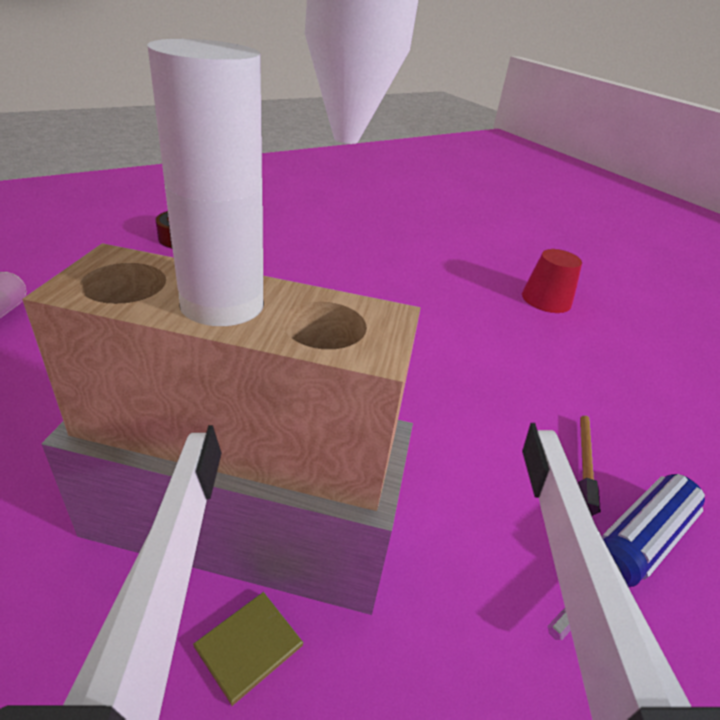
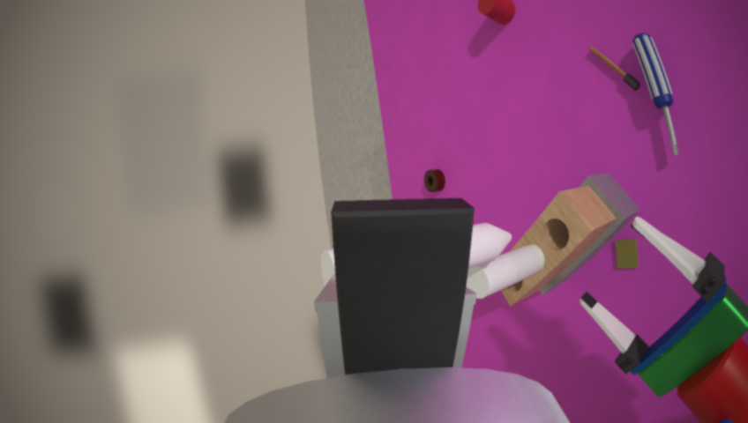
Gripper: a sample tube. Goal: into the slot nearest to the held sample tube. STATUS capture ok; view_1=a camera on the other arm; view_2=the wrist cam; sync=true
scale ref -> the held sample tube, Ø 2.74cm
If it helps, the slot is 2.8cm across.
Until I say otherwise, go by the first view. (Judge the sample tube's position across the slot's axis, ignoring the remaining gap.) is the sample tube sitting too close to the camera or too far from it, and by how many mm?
too far from the camera, 12.1 mm
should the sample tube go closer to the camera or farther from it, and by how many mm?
closer to the camera, 12.1 mm
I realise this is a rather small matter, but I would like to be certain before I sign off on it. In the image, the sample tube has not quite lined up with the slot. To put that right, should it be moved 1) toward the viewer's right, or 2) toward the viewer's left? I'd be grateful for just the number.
2
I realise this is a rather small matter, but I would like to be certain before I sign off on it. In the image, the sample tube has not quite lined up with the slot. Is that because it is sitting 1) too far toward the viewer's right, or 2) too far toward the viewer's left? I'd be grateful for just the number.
1
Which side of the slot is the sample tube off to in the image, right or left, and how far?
Right, 1.9 mm
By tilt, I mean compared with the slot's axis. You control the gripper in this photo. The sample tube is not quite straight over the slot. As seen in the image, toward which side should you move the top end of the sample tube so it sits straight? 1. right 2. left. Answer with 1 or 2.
2
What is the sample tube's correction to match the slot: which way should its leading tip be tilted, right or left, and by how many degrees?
Right, 2 degrees
